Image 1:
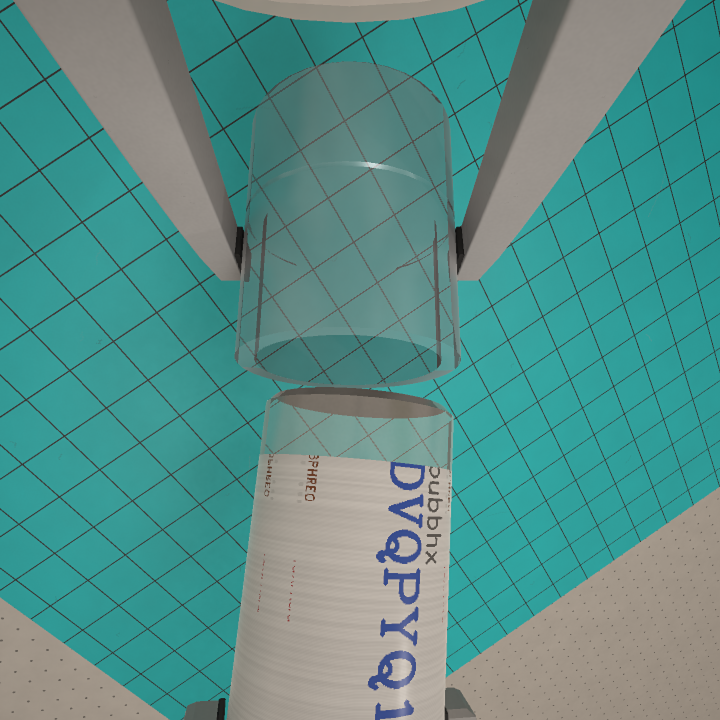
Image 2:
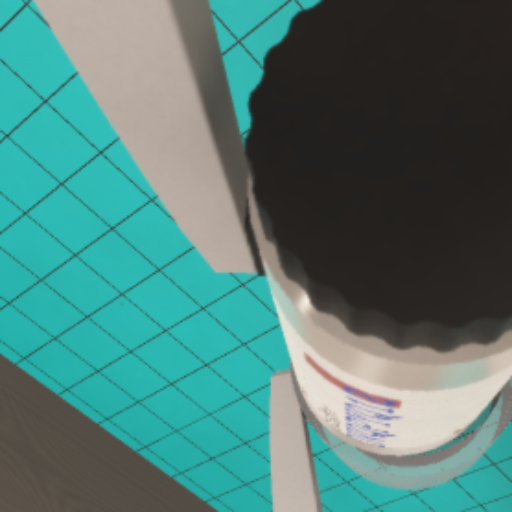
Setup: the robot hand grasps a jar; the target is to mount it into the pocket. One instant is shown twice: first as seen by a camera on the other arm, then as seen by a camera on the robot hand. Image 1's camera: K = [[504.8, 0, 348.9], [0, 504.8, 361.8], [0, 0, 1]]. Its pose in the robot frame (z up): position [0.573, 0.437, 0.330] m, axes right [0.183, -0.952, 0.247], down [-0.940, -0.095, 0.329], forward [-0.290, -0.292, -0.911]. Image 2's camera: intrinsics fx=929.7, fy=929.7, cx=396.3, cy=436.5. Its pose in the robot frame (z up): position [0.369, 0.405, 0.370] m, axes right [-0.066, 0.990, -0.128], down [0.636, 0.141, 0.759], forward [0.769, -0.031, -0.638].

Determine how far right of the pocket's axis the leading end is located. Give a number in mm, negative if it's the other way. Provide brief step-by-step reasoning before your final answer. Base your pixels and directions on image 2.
Leading end at (396, 356), pocket at (409, 356)
Gap along the axis ≈ 11.3 mm
Pushed straight in, it lands at (396, 364)
Its miss has a component of 12.1 px left
Scale that way ≈ 4.03 px/mm
Offset = 12.1 / 4.03 = 3.0 mm
Final answer: -3.0
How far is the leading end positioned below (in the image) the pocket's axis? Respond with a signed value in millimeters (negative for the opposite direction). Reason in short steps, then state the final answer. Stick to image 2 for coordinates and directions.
Leading end at (396, 356), pocket at (409, 356)
Gap along the axis ≈ 11.3 mm
Pushed straight in, it lands at (396, 364)
Its miss has a component of 8.1 px down in the image
Scale that way ≈ 3.97 px/mm
Offset = 8.1 / 3.97 = 2.0 mm
Final answer: 2.0
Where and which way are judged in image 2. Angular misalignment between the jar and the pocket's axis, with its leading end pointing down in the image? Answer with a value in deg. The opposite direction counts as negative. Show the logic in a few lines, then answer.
Leading end at (396, 356)
50 mm back along its center line: (408, 294)
If it were straight, that would be at (391, 303)
The difference has a component of 9.3 px up in the image
At about 5.36 px/mm, that's 9.3 / 5.36 = 1.7 mm
Its rear end leans asin(1.7 / 50) = 2° that way, so its leading end points down in the image
Final answer: 2
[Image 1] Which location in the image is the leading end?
(359, 405)
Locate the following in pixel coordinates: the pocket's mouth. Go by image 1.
(347, 364)
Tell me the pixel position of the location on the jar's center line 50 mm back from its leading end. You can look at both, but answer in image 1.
(343, 615)
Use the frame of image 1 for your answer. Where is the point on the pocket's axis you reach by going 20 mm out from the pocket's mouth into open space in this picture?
(346, 439)
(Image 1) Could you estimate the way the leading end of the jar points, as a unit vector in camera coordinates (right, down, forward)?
[0.08, -0.97, 0.24]
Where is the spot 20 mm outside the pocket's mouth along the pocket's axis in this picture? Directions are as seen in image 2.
(408, 339)
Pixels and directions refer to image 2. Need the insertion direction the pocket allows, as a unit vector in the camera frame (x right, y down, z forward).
[0.02, 0.10, 0.99]
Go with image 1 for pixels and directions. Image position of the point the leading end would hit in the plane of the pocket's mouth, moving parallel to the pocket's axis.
(360, 362)
